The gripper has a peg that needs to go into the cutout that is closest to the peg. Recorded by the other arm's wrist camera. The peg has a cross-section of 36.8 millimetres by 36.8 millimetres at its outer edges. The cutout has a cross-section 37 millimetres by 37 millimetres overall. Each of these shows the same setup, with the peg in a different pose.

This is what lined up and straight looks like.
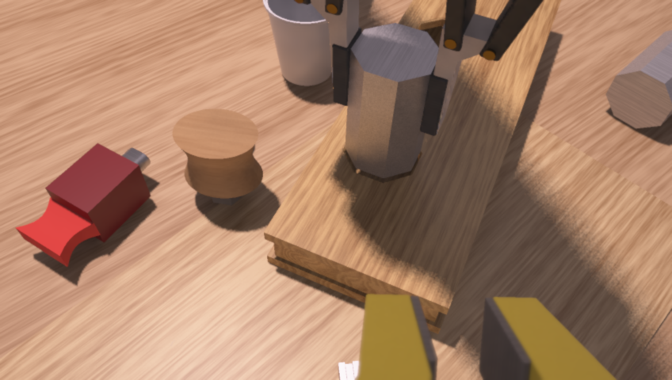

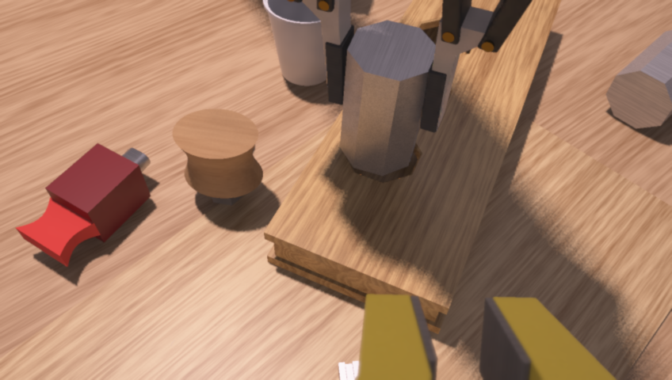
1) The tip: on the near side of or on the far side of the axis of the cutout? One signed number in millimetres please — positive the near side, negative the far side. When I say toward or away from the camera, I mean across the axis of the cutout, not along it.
0
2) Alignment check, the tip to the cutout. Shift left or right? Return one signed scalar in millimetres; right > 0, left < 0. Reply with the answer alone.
+3
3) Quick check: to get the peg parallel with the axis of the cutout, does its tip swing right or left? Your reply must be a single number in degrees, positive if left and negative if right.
-1

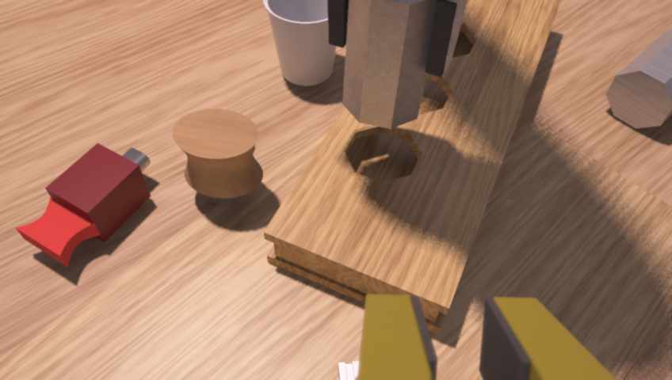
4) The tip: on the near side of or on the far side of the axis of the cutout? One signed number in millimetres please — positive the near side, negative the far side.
-5
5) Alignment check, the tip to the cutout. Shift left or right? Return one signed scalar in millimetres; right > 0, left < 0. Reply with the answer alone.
+3
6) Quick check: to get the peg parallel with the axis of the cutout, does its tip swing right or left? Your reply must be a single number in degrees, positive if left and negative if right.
0

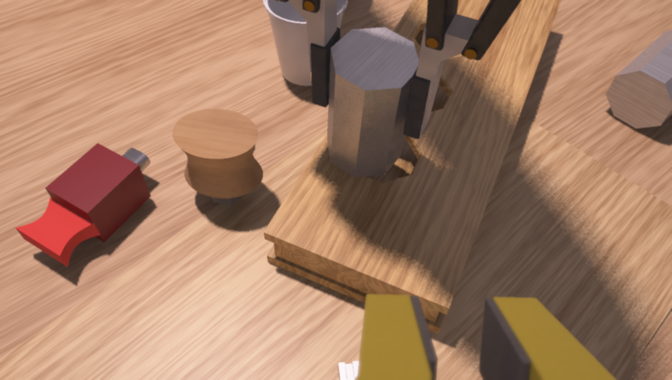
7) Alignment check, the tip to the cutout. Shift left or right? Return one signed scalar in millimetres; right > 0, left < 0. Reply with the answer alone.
+10
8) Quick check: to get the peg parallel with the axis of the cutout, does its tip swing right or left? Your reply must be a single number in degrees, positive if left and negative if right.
-1

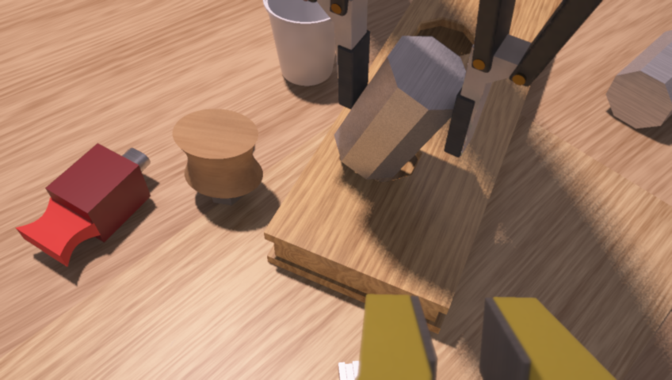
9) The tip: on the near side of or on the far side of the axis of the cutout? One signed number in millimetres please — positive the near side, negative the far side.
+4
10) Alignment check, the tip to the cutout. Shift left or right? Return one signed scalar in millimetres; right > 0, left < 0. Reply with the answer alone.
+7
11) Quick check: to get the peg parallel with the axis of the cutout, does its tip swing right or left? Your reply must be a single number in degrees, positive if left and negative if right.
-20

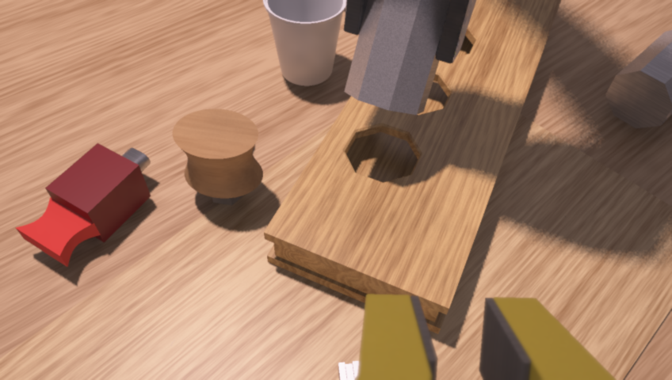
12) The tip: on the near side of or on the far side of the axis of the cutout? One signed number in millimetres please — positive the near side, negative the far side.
-2
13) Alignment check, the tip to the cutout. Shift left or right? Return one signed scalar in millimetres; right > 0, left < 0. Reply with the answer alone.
+2
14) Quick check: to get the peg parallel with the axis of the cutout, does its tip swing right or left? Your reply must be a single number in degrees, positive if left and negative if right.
-8
